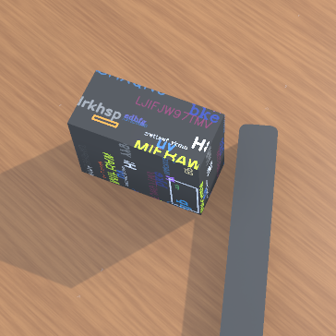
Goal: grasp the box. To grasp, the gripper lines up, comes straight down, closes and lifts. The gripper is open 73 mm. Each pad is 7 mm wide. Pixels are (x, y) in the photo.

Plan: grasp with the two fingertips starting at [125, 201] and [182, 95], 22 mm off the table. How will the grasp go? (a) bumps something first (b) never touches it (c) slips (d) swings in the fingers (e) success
e
